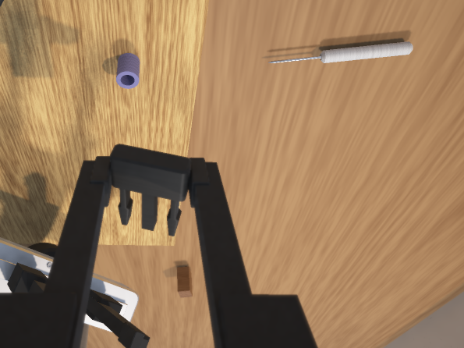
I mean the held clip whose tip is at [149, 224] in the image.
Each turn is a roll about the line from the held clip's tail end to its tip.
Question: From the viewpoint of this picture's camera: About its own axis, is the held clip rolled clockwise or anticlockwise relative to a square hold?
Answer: clockwise

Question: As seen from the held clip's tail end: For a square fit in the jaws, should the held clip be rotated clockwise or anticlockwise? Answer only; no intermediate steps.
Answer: anticlockwise

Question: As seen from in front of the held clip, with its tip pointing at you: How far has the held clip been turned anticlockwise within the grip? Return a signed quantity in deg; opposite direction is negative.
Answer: 15

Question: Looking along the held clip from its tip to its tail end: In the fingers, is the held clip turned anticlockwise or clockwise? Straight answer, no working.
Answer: anticlockwise
